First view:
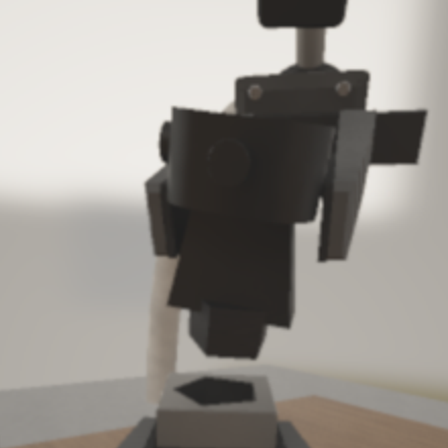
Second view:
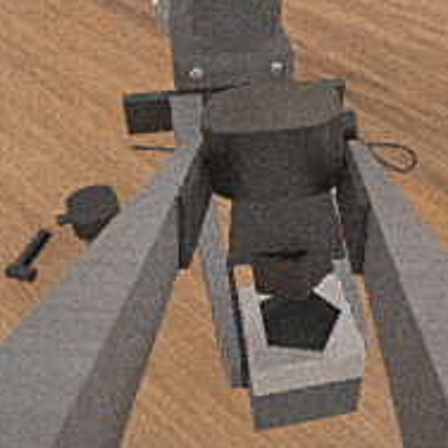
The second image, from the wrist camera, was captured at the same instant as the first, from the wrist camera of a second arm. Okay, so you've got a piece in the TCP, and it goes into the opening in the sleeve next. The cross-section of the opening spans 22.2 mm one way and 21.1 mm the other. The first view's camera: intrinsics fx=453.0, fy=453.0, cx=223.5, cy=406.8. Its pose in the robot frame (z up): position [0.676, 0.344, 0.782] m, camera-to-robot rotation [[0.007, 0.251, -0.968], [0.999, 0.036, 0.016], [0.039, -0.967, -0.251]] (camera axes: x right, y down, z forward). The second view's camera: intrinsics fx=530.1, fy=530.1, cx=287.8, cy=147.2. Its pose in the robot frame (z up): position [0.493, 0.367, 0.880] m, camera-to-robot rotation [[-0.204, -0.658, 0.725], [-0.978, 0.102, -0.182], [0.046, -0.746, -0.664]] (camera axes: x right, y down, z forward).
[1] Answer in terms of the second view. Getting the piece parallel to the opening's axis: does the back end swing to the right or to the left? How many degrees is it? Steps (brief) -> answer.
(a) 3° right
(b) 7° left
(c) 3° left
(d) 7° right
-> Tip at (290, 276)
30 mm back along its center line: (278, 169)
If it were straight, that would be at (293, 180)
The difference has a component of 16.4 px to the left
At about 4.53 px/mm, that's 16.4 / 4.53 = 3.6 mm
Its back end leans asin(3.6 / 30) = 7° that way, so its tip points to the right
Answer: d
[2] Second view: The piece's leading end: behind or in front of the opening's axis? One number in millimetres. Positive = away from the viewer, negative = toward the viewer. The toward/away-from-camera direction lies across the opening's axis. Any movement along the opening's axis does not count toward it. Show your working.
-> The second view: tip at (290, 276), opening at (298, 317)
The first view: tip at (228, 343), opening at (217, 390)
Let g be the gap along the axis, d the offset away from the second view's camera, and s the offset to the right in the second view
s ≈ -2.7 mm
In the second view it looks 9.5 mm out along the axis: 0.62 g + 0.78 d + 0.01 s = 9.5
In the first view it looks 11.1 mm out along the axis: 0.94 g - 0.33 d + 0.09 s = 11.1
Solving: g = 12.8 mm, d = 2.1 mm
Answer: 2.1
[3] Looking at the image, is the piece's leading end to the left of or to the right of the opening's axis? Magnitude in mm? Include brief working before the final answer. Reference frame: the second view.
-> Tip at (290, 276), opening at (298, 317)
Gap along the axis ≈ 12.8 mm
Pushed straight in, it lands at (288, 310)
Its miss has a component of 10.4 px to the left
Scale that way ≈ 3.85 px/mm
Offset = 10.4 / 3.85 = 2.7 mm
Answer: 2.7 mm left
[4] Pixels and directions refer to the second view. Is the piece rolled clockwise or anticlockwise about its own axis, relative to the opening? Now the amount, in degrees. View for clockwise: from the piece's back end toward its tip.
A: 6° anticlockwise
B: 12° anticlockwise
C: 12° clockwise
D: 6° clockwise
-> C
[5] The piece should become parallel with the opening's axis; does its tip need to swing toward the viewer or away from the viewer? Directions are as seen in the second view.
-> Away
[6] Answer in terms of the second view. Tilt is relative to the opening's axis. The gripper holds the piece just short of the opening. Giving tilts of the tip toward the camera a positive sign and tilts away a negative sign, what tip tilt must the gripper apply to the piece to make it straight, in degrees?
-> -9°
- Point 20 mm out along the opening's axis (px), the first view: (220, 311)
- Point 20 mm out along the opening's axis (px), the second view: (301, 262)
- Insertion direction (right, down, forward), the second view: [-0.02, 0.83, 0.56]
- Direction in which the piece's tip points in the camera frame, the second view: [0.09, 0.90, 0.42]
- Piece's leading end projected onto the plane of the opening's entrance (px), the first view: (226, 394)
